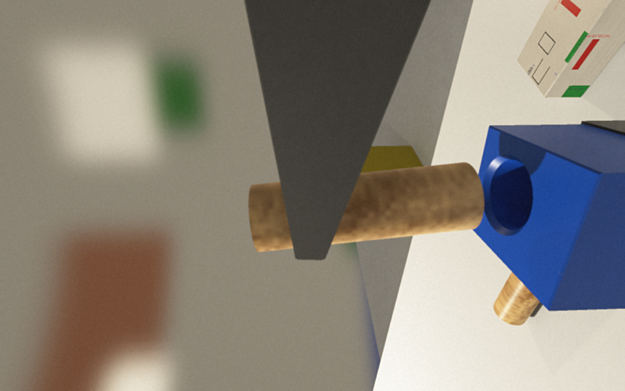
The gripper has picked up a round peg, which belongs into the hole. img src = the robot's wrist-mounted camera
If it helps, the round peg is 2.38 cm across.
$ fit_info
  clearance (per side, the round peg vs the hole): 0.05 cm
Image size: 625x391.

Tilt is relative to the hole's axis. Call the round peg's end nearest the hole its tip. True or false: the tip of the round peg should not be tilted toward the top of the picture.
True

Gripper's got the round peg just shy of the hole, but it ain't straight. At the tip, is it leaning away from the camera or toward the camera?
Toward

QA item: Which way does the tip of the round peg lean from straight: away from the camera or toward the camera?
The tip leans 2° toward the camera.
